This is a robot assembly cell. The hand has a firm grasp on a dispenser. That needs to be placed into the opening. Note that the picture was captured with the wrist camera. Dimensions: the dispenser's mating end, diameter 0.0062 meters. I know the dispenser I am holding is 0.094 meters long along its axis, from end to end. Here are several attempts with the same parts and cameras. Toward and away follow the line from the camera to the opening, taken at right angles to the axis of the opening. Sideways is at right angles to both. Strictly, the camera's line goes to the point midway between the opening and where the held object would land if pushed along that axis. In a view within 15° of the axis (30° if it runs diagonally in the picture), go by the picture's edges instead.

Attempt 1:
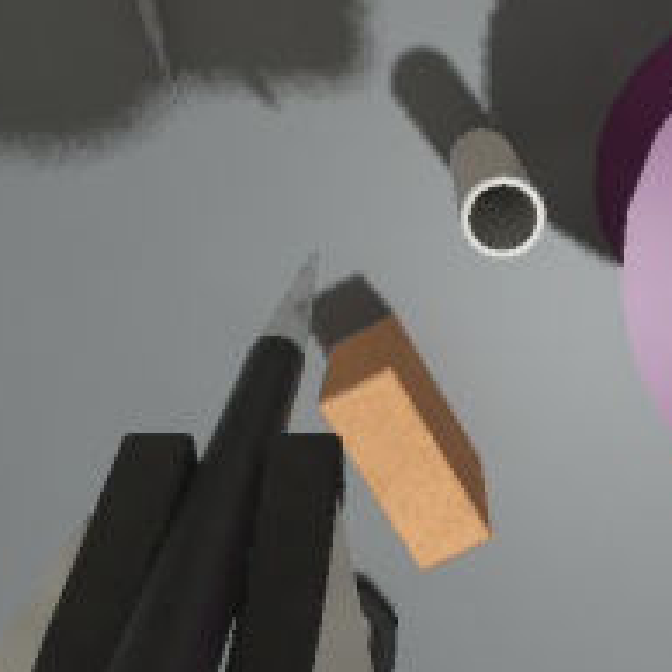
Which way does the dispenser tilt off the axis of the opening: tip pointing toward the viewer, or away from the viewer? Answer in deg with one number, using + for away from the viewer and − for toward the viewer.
-1
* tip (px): [314, 255]

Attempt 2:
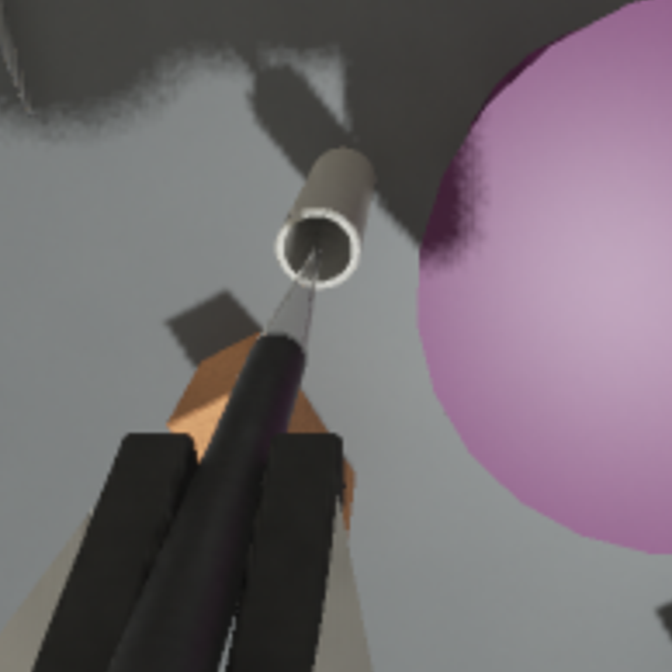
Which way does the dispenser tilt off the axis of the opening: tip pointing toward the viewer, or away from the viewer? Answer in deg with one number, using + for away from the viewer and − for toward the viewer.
0
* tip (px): [317, 250]

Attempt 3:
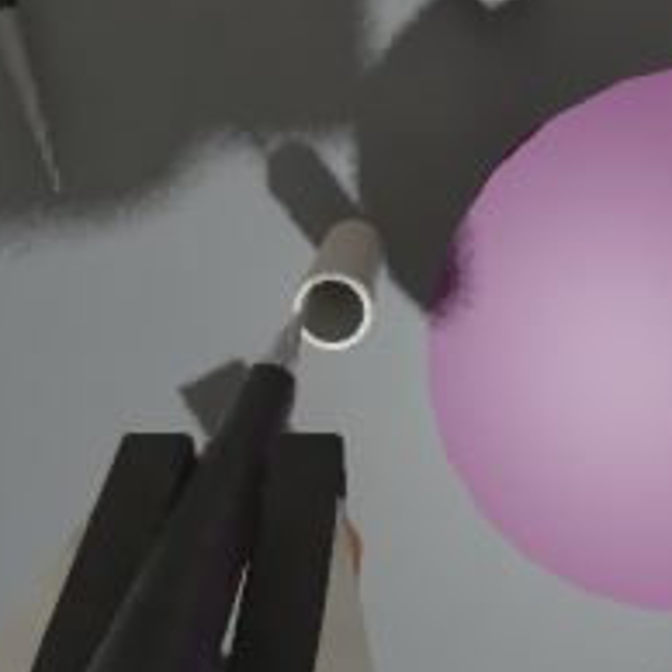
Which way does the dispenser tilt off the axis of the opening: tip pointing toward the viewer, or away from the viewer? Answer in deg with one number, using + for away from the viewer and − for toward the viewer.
4
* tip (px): [299, 312]

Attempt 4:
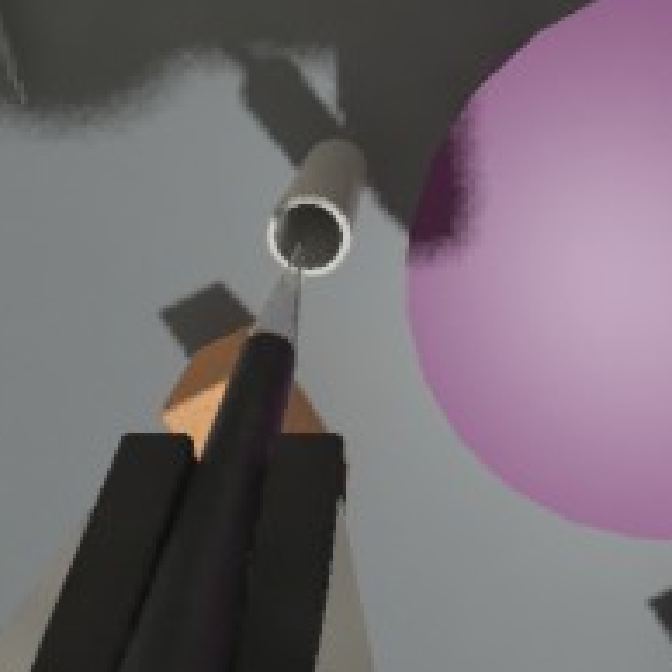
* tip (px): [300, 247]

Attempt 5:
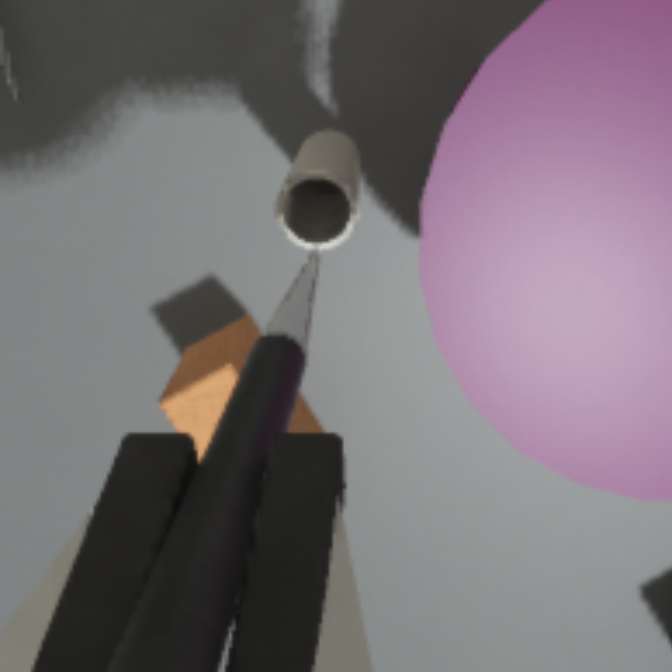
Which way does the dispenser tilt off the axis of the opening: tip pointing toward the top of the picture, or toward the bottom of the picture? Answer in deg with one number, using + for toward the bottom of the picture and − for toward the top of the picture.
-3
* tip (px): [317, 250]

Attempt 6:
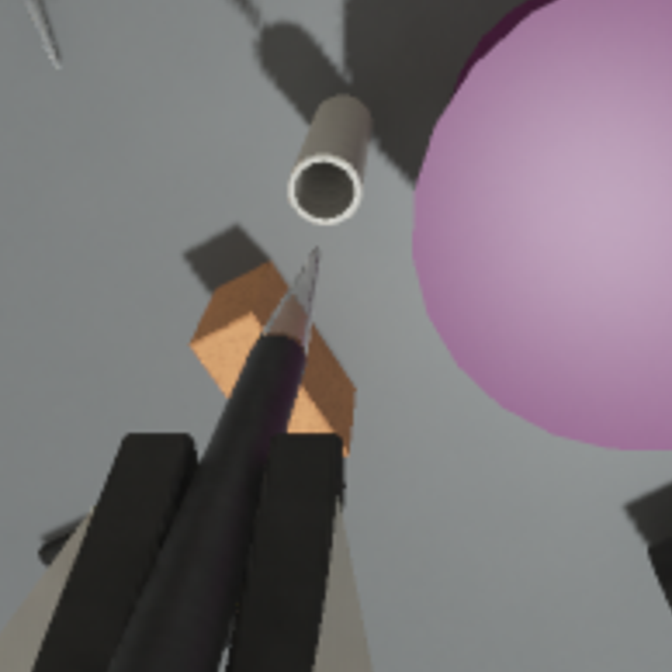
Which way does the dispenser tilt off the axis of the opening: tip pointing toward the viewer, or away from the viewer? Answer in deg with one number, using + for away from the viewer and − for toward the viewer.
4
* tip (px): [317, 250]

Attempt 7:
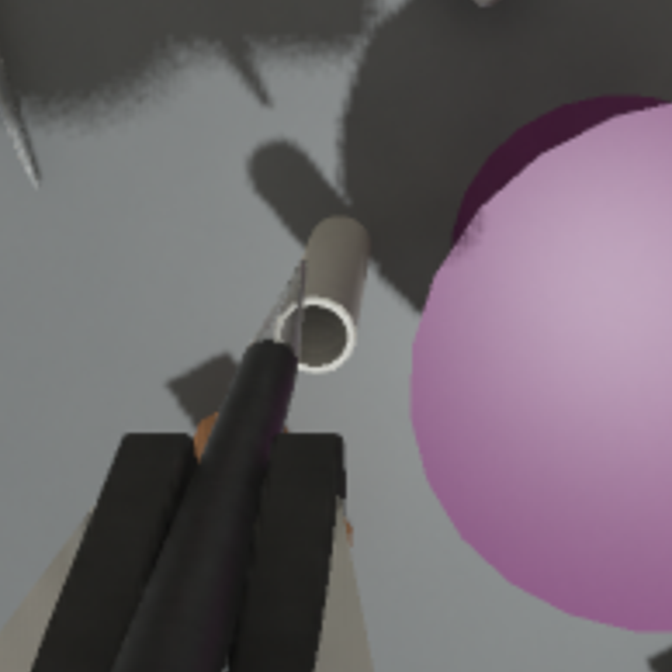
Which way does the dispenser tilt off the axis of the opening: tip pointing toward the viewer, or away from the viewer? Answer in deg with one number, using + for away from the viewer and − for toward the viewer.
2
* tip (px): [303, 263]

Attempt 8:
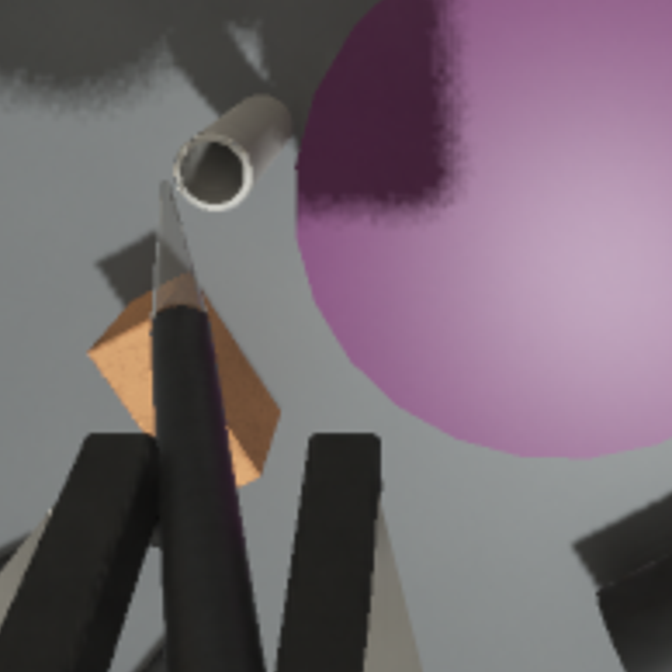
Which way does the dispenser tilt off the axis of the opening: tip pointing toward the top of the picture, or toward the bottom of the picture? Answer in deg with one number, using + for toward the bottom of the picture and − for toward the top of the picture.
-11
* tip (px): [165, 183]
